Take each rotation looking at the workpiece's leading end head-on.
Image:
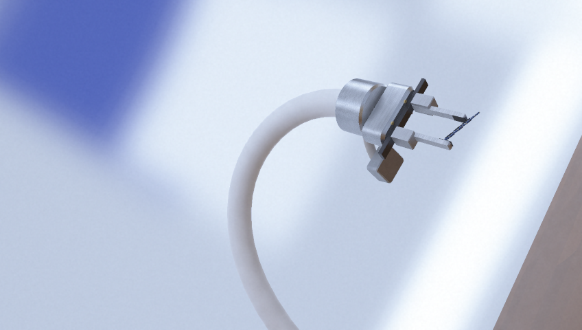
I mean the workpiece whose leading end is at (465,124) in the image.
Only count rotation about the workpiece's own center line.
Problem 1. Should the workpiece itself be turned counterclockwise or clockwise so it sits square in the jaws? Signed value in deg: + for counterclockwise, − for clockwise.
+20
